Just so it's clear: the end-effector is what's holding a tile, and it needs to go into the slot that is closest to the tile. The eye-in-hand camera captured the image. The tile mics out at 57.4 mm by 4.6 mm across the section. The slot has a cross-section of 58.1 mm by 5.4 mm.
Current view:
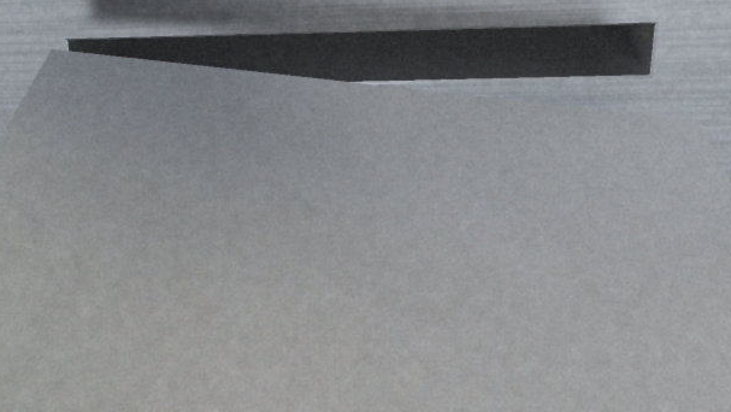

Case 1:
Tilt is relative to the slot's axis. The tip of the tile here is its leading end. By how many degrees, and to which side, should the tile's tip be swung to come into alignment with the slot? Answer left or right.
4 degrees, left
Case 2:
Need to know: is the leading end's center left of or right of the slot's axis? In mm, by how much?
0.0 mm
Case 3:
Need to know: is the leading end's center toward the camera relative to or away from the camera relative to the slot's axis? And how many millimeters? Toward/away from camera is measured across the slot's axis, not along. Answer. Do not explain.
Toward, 0.1 mm
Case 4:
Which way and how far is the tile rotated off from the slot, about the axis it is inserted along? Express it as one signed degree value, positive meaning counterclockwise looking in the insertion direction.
-7°
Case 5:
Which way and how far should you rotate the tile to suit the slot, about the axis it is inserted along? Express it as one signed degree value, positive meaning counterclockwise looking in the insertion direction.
+7°
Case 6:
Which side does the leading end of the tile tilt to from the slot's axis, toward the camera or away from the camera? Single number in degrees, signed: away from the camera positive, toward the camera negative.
-5
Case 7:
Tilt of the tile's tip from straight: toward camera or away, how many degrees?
Toward, 5°
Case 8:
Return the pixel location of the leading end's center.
(360, 105)
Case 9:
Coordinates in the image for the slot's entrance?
(352, 58)
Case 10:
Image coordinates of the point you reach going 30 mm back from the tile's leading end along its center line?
(358, 324)
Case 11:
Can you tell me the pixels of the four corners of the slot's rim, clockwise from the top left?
(67, 41), (655, 24), (650, 75), (72, 89)
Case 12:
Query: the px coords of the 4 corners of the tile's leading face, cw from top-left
(51, 48), (696, 119), (682, 164), (52, 92)
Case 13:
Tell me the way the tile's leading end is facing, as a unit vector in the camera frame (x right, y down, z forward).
[0.15, -0.45, 0.88]
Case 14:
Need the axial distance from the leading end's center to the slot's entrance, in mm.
11.8 mm
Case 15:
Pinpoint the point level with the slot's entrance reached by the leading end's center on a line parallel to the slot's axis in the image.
(353, 57)
